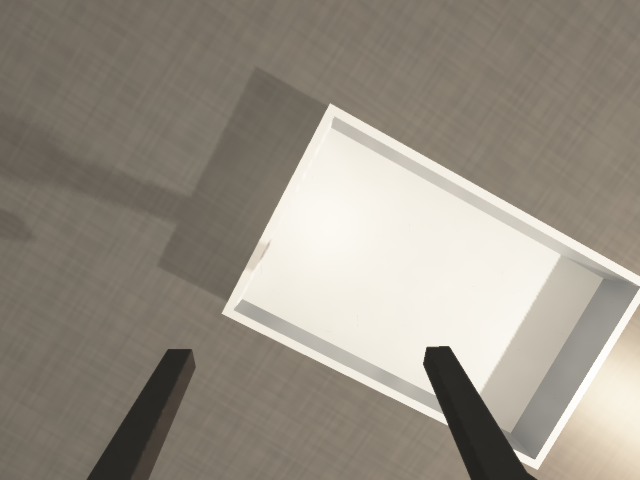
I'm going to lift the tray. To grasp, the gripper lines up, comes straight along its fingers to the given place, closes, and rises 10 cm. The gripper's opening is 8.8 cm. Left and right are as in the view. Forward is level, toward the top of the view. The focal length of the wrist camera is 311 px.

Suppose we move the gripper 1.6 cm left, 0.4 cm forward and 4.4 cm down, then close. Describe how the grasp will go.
It's held firmly, and lifts cleanly.

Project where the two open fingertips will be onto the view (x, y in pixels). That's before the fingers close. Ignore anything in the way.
[193, 311] and [363, 310]
